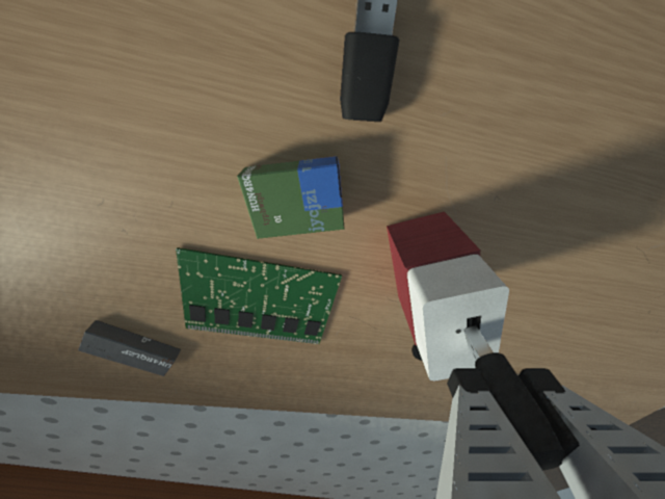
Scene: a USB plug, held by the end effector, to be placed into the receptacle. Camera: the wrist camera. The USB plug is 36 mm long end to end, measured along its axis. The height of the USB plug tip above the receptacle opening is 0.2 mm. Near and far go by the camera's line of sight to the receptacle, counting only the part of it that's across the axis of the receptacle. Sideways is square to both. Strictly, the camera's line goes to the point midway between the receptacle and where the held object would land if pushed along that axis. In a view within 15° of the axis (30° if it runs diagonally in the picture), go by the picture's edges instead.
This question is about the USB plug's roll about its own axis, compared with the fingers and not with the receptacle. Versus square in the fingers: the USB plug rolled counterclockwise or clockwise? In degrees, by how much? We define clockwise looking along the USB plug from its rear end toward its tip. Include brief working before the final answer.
Across its tip, its midline runs from (465, 338) to (478, 334)
Square in the fingers, that would run from (465, 336) to (477, 336)
So it's rolled about 25° counterclockwise
=> counterclockwise, 25 degrees
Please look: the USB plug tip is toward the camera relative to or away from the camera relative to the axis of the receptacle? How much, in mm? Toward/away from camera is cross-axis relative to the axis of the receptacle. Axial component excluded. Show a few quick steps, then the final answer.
Tip at (471, 336), receptacle at (473, 328)
Gap along the axis ≈ 0.2 mm
Pushed straight in, it lands at (471, 335)
Its miss has a component of 6.8 px away from the camera
Scale that way ≈ 1.67 px/mm
Offset = 6.8 / 1.67 = 4.1 mm
=> away, 4.1 mm
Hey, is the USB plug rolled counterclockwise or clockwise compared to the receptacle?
counterclockwise
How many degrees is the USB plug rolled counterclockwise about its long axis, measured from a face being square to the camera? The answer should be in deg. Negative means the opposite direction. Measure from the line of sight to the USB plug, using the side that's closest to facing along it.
-9
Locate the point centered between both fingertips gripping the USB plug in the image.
(496, 375)
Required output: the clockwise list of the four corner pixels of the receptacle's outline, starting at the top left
(466, 318), (481, 315), (479, 337), (465, 339)
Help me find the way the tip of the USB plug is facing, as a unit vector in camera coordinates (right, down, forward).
[-0.04, -0.55, 0.83]
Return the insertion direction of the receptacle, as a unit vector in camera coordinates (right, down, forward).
[-0.03, -0.56, 0.83]
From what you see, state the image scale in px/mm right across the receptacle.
3.0
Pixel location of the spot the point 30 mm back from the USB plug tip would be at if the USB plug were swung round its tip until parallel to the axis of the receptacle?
(527, 431)
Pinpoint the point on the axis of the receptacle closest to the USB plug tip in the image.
(473, 328)
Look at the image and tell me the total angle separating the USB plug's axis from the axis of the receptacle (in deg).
0 degrees
